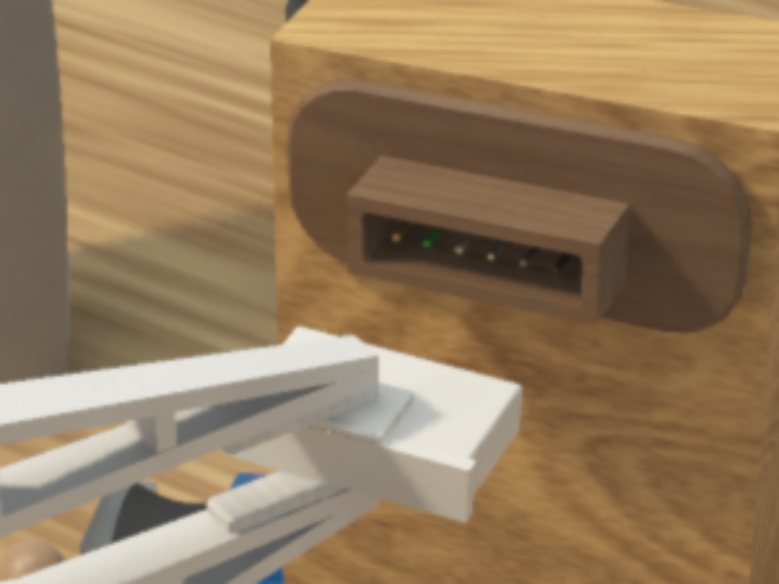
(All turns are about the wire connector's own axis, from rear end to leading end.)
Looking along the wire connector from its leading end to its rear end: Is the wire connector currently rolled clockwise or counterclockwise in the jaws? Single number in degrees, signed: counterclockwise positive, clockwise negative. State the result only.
+3.0

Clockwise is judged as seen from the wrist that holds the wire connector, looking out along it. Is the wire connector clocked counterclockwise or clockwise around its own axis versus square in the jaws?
clockwise

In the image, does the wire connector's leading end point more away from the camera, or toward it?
away

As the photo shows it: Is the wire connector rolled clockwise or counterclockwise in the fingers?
clockwise
